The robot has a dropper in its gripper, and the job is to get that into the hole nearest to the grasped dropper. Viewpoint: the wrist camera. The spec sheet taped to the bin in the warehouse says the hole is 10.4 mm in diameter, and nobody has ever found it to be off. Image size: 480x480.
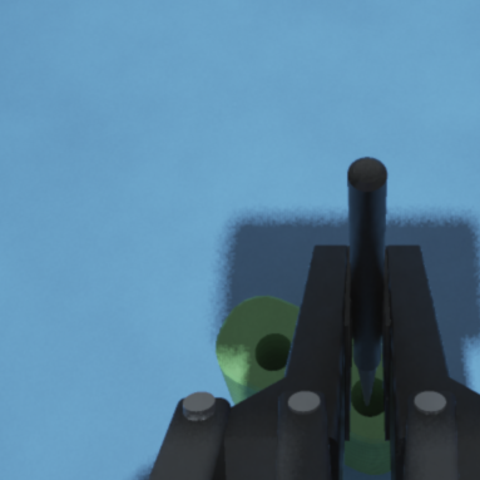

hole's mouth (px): [370, 396]
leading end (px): [367, 403]
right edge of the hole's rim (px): [389, 396]
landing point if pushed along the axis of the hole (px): [367, 413]
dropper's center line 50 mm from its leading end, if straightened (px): [367, 326]
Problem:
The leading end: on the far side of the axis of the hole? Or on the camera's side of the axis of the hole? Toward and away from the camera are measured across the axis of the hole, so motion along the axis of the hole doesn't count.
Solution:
camera's side
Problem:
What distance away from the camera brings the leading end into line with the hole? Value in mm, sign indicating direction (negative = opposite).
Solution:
4.4
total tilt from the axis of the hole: 0°
